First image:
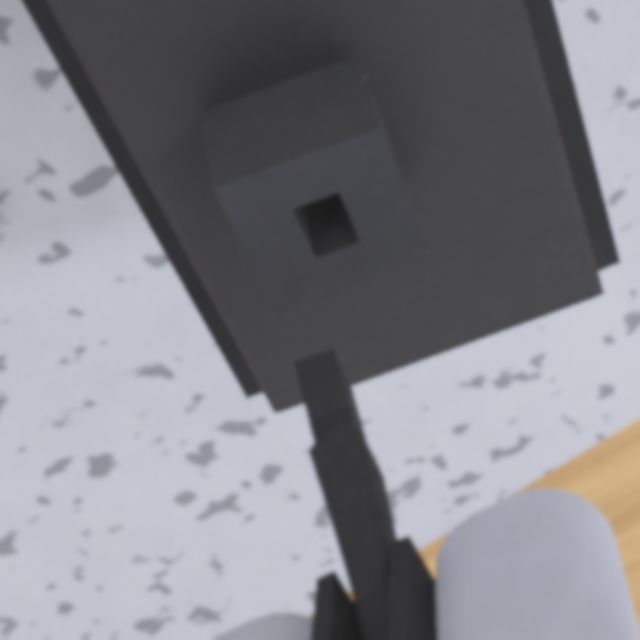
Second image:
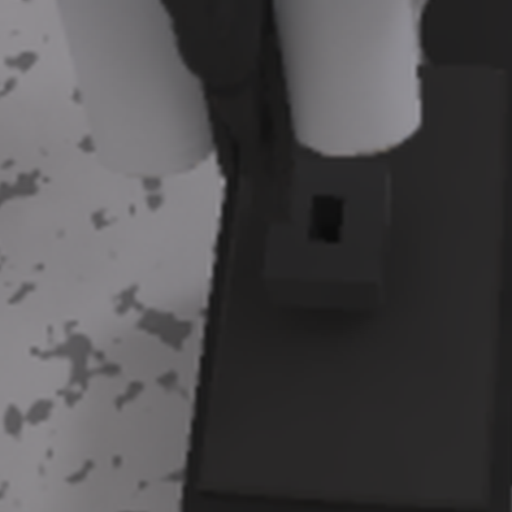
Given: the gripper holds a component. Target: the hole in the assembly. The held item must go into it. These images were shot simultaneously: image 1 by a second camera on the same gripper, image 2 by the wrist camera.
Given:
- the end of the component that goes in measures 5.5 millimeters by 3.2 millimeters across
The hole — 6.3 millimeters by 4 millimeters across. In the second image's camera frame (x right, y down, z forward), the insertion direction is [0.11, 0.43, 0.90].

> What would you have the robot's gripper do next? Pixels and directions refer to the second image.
Swing the component's rear end 4.6 degrees farther from the camera, pivoting on its tip. Shift the component 4.6 mm right and 2.1 mm farther from the camera. Then guide it straight in.
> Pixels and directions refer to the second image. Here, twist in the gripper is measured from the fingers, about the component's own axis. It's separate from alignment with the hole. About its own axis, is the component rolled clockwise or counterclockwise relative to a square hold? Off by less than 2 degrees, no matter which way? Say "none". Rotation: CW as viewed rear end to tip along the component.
Clockwise
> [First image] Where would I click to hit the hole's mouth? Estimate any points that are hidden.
(327, 225)
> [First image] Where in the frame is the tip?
(322, 373)
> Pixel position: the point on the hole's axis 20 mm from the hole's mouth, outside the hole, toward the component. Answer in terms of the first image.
(376, 413)
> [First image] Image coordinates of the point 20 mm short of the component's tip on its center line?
(384, 605)
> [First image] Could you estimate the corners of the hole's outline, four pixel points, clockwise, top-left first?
(292, 208), (339, 192), (360, 241), (315, 258)
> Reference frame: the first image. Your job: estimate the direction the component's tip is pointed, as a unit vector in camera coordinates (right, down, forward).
[-0.26, -0.66, 0.71]
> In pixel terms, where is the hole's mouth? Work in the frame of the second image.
(326, 218)
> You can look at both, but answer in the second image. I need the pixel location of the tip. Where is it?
(281, 201)
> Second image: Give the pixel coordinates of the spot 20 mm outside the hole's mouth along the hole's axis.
(308, 141)
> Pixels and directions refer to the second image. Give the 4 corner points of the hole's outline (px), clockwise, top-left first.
(312, 195), (344, 196), (340, 242), (307, 241)
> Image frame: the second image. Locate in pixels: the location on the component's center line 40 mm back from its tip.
(224, 32)
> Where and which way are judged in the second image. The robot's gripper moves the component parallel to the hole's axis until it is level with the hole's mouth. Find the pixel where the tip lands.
(293, 243)
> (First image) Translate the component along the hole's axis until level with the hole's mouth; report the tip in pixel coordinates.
(298, 267)
